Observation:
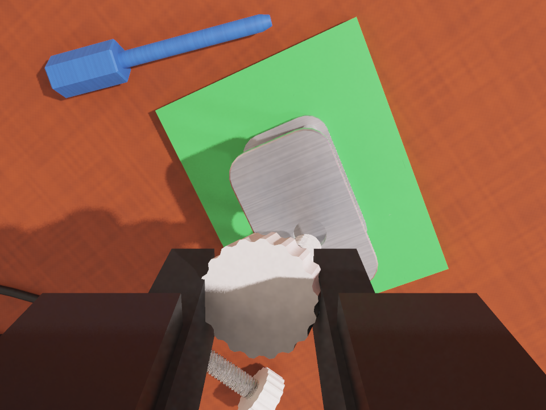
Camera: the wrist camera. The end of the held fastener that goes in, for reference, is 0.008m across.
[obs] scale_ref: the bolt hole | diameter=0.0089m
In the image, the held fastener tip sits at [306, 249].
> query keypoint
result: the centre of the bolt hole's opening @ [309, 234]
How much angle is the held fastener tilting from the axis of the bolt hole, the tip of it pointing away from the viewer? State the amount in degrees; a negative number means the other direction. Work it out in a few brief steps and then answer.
Tip at [306, 249]
30 mm back along its center line: [279, 276]
If it were straight, that would be at [304, 311]
The difference has a component of 31.5 px toward the viewer
At about 4.74 px/mm, that's 31.5 / 4.74 = 6.6 mm
Its back end leans asin(6.6 / 30) = 13° that way, so its tip points away from the viewer
=> 13
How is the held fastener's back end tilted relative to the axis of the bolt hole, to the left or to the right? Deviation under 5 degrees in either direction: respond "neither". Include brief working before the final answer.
Tip at [306, 249]
30 mm back along its center line: [279, 276]
If it were straight, that would be at [304, 311]
The difference has a component of 25.8 px to the left
At about 5.3 px/mm, that's 25.8 / 5.3 = 4.9 mm
Its back end leans asin(4.9 / 30) = 9° that way, so its tip points to the right
=> Left
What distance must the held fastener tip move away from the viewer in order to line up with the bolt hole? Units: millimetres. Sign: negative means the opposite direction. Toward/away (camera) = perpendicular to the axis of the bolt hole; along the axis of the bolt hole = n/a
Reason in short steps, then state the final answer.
Tip at [306, 249], bolt hole at [309, 234]
Gap along the axis ≈ 8.6 mm
Pushed straight in, it lands at [306, 236]
Its miss has a component of 1.8 px away from the viewer
Scale that way ≈ 3.48 px/mm
Offset = 1.8 / 3.48 = 0.5 mm
=> -0.5
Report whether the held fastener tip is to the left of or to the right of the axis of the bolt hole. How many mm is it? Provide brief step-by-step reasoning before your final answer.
Tip at [306, 249], bolt hole at [309, 234]
Gap along the axis ≈ 8.6 mm
Pushed straight in, it lands at [306, 236]
Its miss has a component of 3.1 px to the left
Scale that way ≈ 3.74 px/mm
Offset = 3.1 / 3.74 = 0.8 mm
=> Left, 0.8 mm
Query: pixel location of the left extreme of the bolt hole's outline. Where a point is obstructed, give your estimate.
[293, 234]
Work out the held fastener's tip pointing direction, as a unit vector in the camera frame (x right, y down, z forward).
[0.24, -0.08, 0.97]
